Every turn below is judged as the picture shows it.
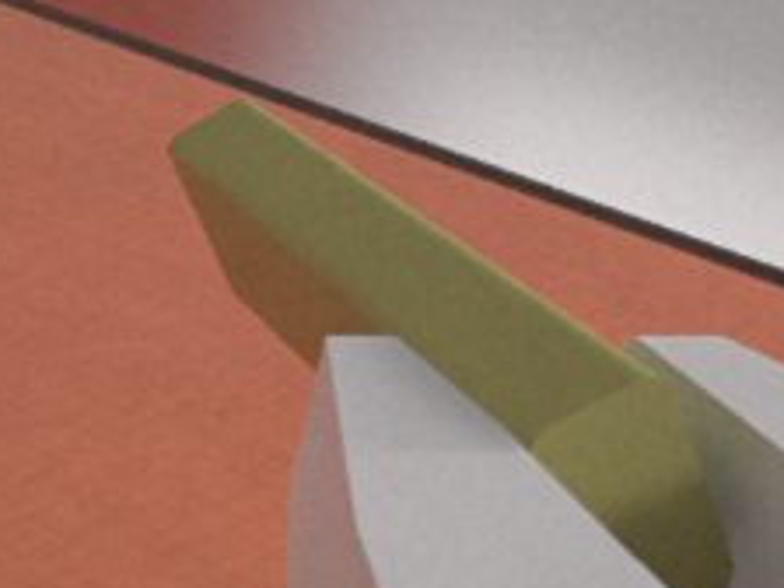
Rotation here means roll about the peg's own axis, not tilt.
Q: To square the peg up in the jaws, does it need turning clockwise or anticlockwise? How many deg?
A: 31° clockwise
